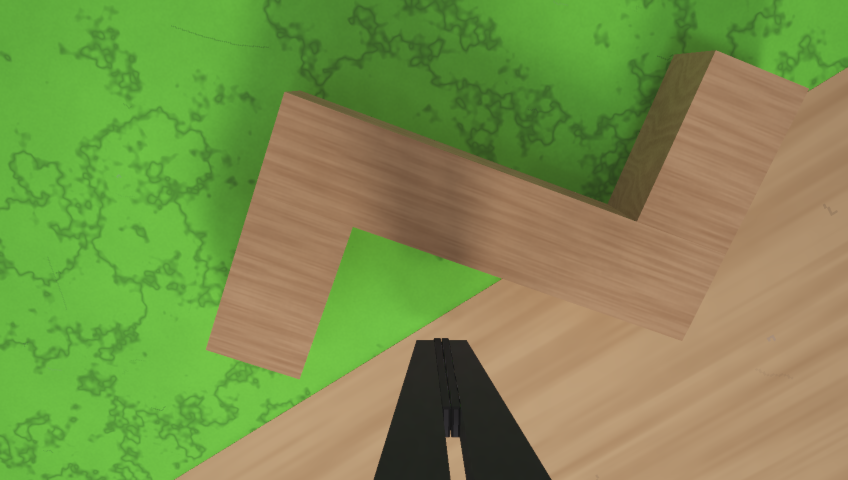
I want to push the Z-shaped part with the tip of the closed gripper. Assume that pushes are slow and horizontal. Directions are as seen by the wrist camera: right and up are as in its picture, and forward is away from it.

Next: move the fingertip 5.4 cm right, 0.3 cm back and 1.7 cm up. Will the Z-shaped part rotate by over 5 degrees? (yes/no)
yes
